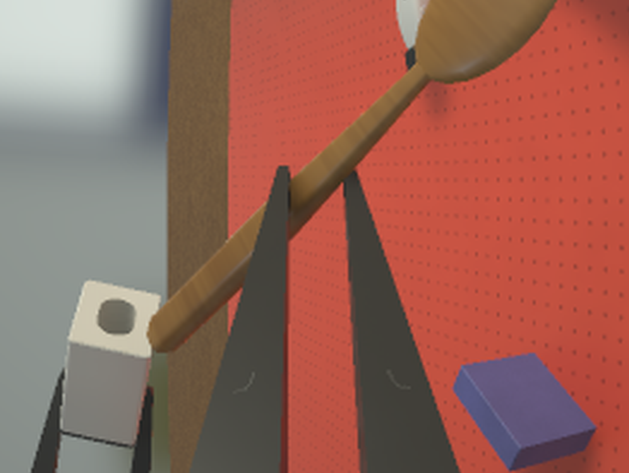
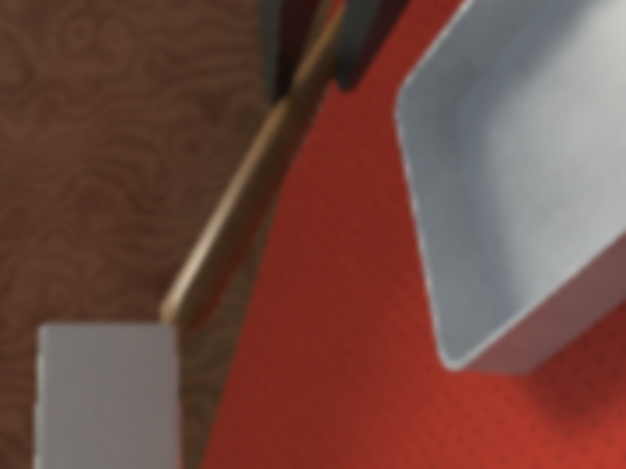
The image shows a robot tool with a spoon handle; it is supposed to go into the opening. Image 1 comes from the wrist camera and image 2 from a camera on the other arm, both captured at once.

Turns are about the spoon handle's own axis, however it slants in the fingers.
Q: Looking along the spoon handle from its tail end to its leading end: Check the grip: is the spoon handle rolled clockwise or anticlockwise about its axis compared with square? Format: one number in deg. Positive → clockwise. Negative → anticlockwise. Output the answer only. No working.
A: -34
